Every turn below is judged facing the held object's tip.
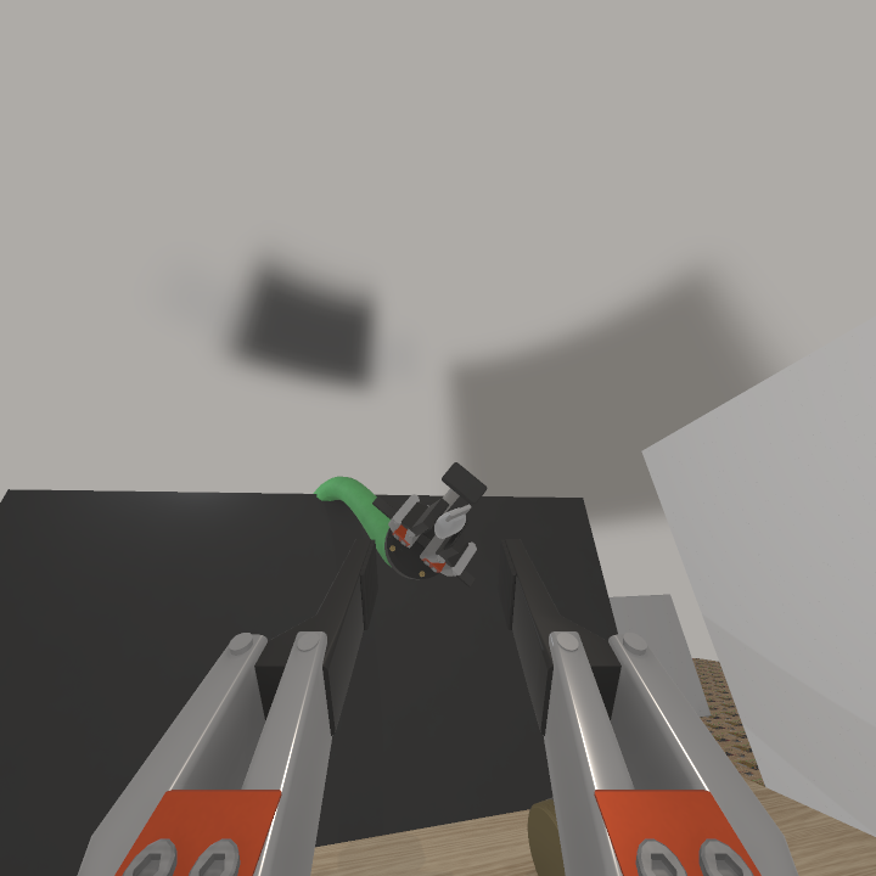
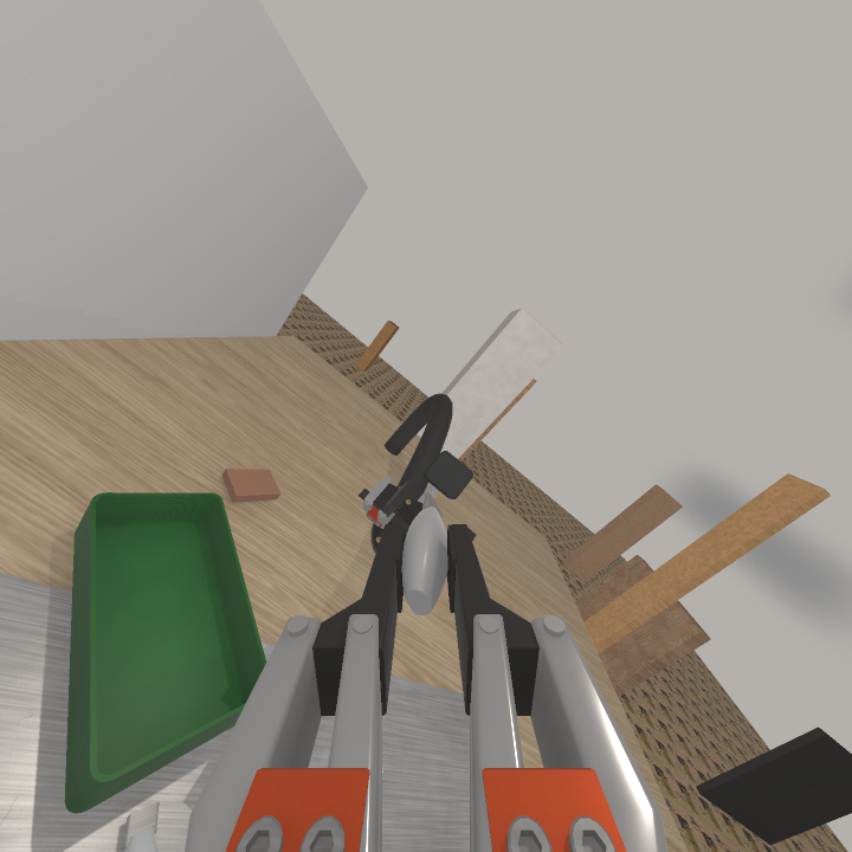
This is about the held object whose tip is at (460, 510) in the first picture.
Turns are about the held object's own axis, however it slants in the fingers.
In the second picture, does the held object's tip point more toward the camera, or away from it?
away
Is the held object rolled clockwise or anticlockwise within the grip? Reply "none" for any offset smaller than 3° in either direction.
clockwise
